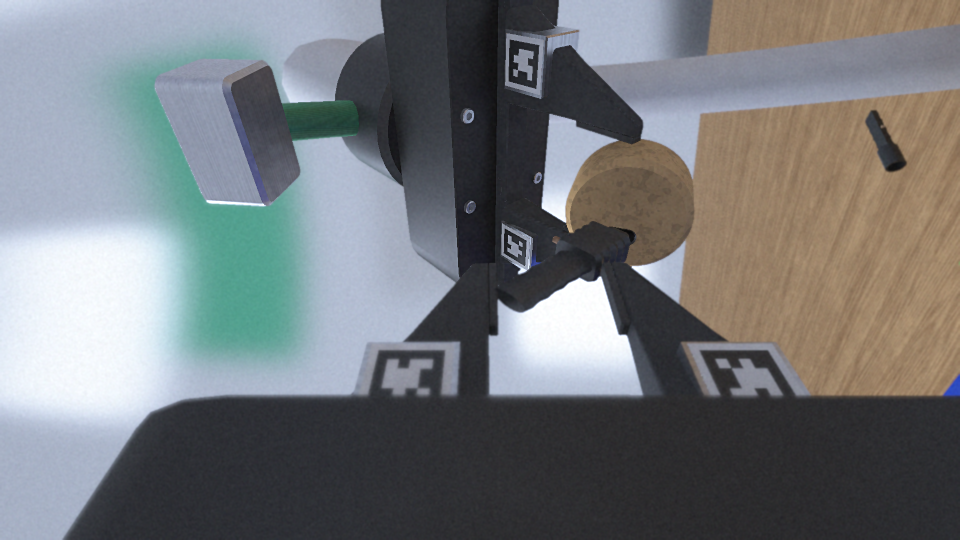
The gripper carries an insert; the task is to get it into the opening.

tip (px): (619, 234)
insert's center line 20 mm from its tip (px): (576, 260)
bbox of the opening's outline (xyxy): [603, 227, 634, 244]
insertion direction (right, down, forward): [0.34, -0.57, 0.74]
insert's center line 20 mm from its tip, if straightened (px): (610, 276)
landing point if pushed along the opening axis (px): (621, 225)
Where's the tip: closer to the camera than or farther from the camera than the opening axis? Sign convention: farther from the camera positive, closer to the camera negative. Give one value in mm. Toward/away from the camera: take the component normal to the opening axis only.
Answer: -4
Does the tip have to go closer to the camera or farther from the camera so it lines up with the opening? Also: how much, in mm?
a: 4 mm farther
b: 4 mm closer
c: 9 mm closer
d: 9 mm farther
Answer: a
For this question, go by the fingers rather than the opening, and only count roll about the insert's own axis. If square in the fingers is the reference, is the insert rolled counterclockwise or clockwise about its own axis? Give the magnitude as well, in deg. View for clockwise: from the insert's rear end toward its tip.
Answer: 3.5° clockwise
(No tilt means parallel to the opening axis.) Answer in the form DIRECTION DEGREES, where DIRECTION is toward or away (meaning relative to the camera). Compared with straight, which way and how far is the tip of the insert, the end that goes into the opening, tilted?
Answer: away 4.2
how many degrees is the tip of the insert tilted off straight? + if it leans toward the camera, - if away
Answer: -4.2°
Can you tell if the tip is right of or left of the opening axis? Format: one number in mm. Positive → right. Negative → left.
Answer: 0
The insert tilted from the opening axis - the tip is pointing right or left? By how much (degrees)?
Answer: 26.7° right
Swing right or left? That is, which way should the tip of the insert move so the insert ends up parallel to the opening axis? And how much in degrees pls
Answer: 26.7° left
